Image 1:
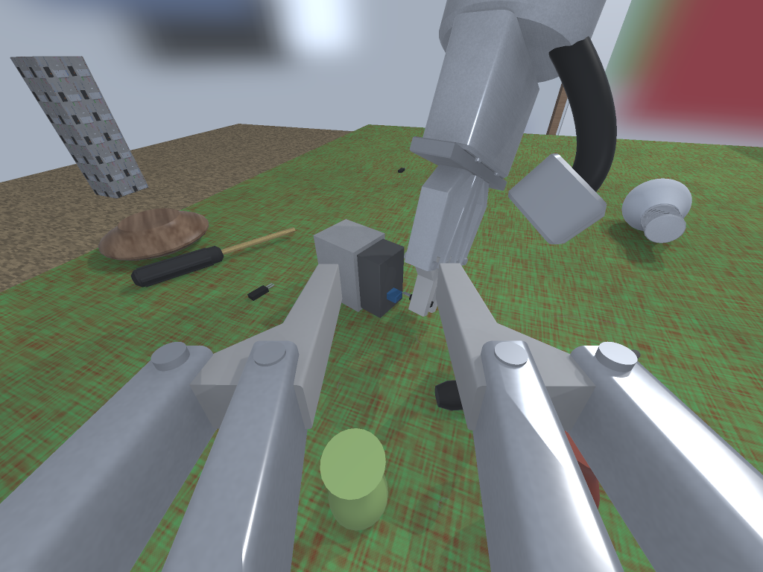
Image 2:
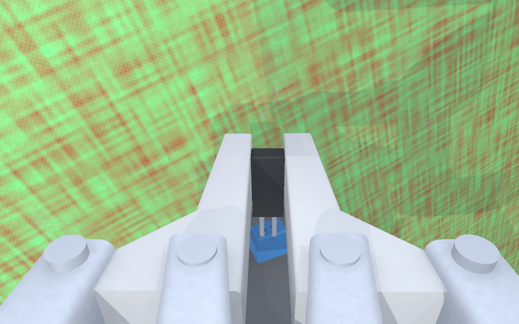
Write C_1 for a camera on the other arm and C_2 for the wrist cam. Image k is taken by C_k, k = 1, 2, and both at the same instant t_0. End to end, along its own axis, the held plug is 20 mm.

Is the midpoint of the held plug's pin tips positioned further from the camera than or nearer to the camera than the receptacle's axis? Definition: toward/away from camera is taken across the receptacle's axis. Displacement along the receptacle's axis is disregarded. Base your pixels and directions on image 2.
nearer
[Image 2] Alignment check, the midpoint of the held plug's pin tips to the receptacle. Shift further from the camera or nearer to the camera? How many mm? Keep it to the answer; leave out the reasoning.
4.6 mm further
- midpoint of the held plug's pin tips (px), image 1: [403, 292]
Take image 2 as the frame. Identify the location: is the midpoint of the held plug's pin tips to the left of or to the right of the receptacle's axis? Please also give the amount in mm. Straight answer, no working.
0.1 mm left
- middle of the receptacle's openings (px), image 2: [268, 227]
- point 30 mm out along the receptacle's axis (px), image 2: [267, 102]
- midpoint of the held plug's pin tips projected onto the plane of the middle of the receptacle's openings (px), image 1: [401, 291]
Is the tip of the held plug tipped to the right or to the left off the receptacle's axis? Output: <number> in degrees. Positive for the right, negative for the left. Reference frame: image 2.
0
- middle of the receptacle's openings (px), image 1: [399, 297]
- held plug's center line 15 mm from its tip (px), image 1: [423, 301]
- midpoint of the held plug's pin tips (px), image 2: [268, 235]
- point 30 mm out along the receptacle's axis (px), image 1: [439, 317]
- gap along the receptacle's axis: 2.1 mm
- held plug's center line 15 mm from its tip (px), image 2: [267, 176]
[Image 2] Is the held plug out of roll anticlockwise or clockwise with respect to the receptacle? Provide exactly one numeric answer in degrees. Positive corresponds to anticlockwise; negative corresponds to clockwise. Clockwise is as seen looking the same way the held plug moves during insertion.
-25
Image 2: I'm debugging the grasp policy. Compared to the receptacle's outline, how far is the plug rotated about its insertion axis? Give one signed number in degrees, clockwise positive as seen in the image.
25°
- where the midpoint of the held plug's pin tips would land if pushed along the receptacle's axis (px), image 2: [268, 242]
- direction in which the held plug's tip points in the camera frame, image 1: [-0.78, -0.38, 0.50]
